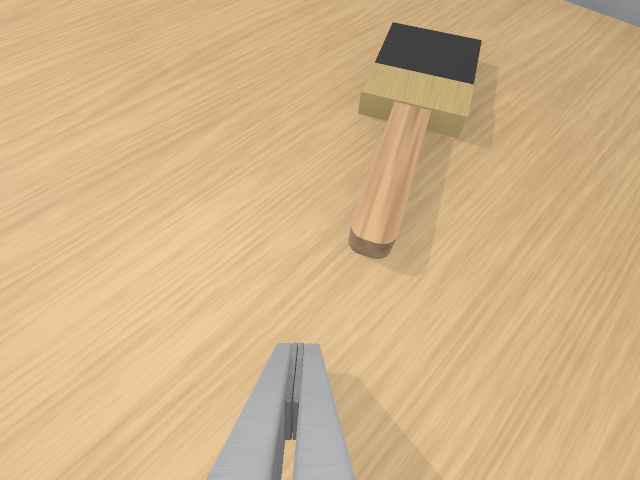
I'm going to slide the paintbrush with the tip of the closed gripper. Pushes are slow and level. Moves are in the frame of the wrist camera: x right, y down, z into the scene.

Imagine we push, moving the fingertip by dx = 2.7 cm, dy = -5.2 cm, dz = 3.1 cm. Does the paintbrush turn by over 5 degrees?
No.

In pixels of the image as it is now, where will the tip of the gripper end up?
[368, 205]

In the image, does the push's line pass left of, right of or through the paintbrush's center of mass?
Through it

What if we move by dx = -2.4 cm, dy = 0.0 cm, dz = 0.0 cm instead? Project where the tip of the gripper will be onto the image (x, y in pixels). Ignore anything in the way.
[224, 358]

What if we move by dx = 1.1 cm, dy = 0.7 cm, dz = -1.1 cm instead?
[334, 399]
